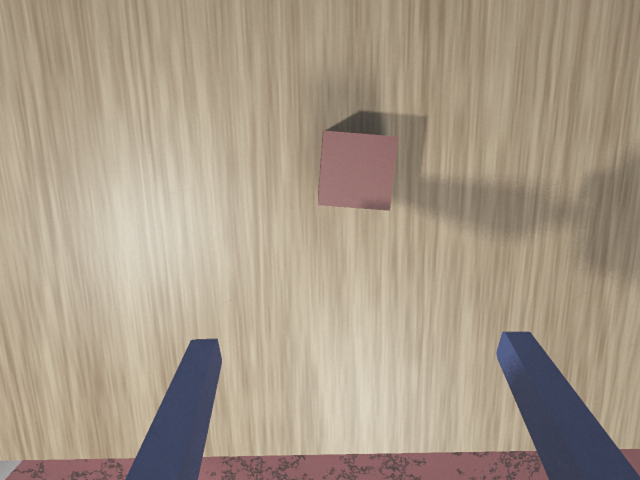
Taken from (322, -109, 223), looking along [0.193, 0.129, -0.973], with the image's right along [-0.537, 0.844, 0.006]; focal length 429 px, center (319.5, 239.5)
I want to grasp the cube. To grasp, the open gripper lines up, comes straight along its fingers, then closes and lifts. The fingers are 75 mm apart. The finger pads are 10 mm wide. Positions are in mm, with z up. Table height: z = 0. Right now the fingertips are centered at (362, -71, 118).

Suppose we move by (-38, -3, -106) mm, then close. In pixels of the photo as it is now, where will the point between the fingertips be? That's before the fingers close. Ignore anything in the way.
(376, 179)

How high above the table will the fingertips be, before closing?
12 mm

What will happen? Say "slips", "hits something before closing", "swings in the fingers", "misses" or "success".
success
